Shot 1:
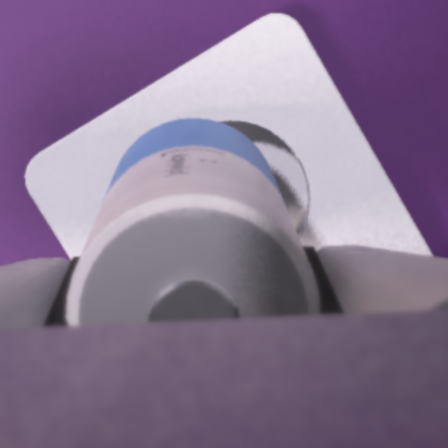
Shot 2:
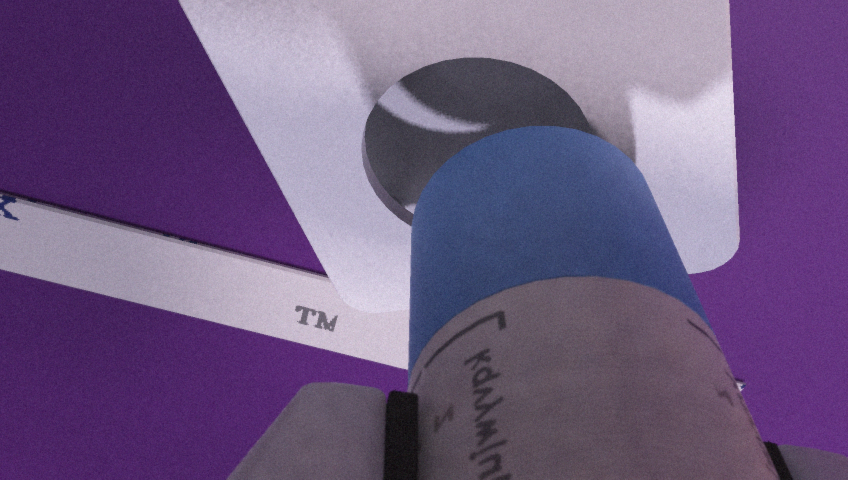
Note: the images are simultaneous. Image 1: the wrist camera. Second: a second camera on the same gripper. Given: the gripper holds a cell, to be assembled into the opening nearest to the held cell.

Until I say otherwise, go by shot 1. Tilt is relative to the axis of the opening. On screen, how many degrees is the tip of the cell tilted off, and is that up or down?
8°, up
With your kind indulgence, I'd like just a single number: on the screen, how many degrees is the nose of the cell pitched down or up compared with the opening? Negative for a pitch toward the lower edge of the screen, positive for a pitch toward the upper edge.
+8°
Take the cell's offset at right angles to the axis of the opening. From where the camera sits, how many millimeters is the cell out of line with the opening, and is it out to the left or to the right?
7.0 mm, to the left
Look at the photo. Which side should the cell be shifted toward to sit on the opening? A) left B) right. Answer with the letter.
B
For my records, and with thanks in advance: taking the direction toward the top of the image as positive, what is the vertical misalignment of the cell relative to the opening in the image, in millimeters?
+1.0 mm
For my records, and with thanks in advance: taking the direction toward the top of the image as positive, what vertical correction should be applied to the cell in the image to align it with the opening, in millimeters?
-1.0 mm
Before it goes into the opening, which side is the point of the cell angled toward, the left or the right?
It's angled toward the right.
